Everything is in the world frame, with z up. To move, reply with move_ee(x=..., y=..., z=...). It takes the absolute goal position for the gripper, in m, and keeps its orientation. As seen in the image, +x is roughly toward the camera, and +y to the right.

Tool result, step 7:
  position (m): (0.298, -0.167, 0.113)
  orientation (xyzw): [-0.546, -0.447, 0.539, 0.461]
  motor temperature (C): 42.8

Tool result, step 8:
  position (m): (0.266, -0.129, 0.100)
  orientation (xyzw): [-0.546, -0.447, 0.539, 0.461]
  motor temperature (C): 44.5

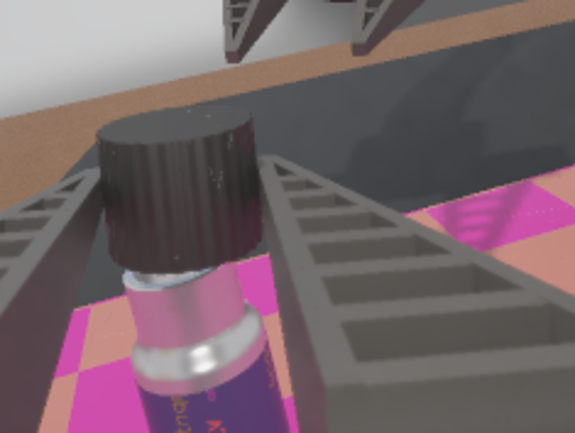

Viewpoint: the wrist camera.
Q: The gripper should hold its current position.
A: move_ee(x=0.266, y=-0.129, z=0.100)
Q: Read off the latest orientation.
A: [-0.546, -0.447, 0.539, 0.461]
